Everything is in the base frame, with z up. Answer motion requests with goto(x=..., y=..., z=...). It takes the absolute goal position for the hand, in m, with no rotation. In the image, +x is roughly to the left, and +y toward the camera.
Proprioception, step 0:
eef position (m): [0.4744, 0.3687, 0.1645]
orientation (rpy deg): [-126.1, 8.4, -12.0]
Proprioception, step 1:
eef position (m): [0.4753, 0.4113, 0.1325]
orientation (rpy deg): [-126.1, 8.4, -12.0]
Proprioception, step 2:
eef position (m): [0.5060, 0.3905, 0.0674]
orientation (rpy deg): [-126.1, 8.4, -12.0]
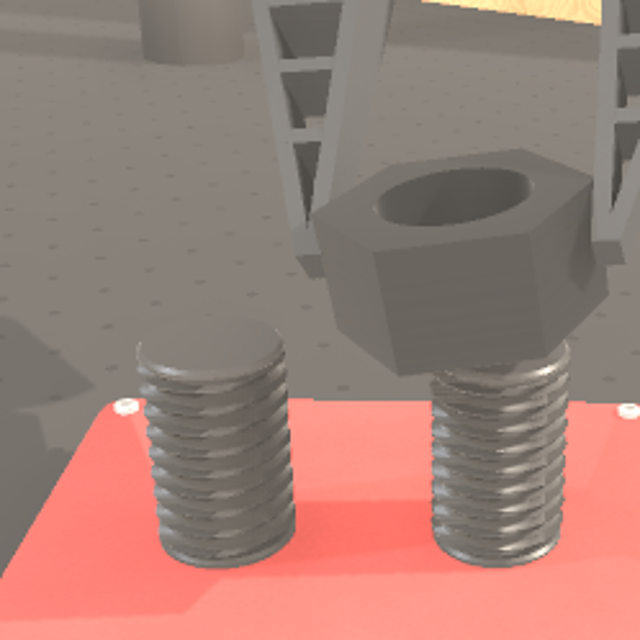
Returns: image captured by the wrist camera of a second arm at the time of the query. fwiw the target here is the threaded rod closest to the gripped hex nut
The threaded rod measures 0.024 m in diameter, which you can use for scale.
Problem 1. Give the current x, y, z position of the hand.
[0.5060, 0.3905, 0.0674]

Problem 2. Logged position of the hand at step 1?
[0.4753, 0.4113, 0.1325]

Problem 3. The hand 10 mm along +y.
goto(x=0.5060, y=0.4005, z=0.0674)
